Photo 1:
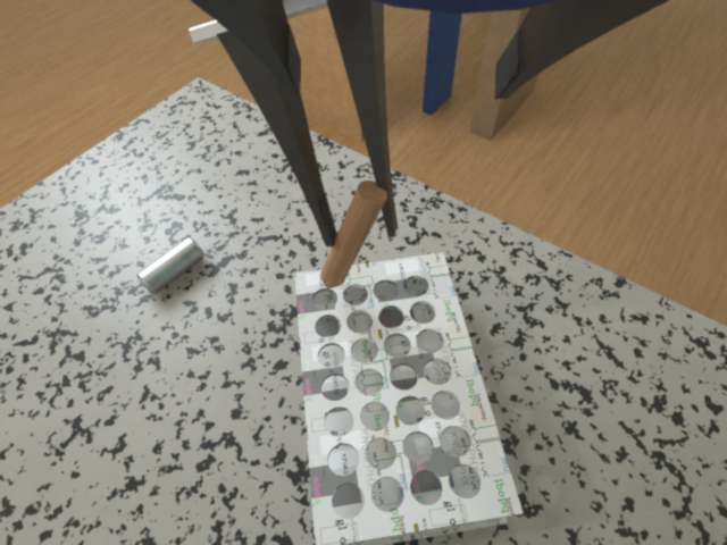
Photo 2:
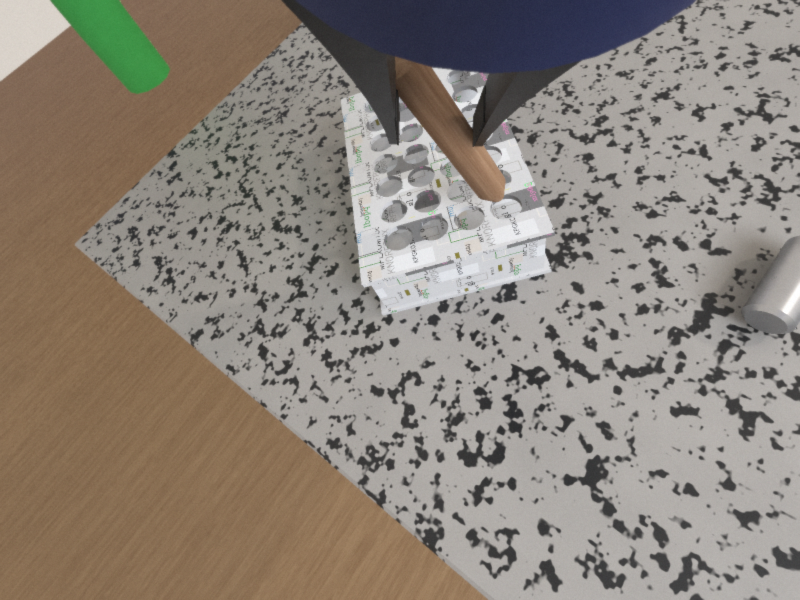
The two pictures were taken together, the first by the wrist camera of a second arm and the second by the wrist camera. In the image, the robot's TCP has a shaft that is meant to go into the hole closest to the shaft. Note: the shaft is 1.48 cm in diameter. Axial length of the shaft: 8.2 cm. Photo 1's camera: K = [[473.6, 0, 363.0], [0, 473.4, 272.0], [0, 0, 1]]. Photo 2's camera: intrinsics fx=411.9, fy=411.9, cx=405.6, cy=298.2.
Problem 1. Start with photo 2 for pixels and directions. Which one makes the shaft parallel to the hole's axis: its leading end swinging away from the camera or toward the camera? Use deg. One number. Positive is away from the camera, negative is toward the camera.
-2

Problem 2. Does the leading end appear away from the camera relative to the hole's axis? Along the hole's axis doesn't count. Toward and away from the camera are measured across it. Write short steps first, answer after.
Photo 2: leading end at [498, 197], hole at [506, 207]
Photo 1: leading end at [328, 284], hole at [324, 299]
Let g be the gap along the axis, d the offset away from photo 2's camera, and s the offset to the right in photo 2
s ≈ -3.4 mm
In photo 2 it looks 5.2 mm out along the axis: 0.64 g + 0.77 d + 0.01 s = 5.2
In photo 1 it looks 8.1 mm out along the axis: 0.53 g - 0.82 d + 0.23 s = 8.1
Solving: g = 11.9 mm, d = -3.1 mm
Answer: No

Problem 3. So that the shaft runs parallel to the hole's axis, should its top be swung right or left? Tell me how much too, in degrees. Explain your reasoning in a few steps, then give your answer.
Leading end at [498, 197]
50 mm back along its center line: [447, 126]
If it were straight, that would be at [490, 109]
The difference has a component of 45.0 px left
At about 2.63 px/mm, that's 45.0 / 2.63 = 17.1 mm
Its top leans asin(17.1 / 50) = 20° that way, so its leading end points right
Answer: Right, 20 degrees
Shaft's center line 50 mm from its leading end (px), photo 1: [352, 233]
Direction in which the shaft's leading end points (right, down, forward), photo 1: [-0.31, 0.55, 0.78]
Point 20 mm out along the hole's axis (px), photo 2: [504, 179]
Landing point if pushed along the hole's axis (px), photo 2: [499, 212]
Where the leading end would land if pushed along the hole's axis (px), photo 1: [330, 294]

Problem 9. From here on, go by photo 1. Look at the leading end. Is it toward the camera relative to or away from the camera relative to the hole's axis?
Away

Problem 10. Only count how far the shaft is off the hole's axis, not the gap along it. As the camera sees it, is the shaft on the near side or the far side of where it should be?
the far side
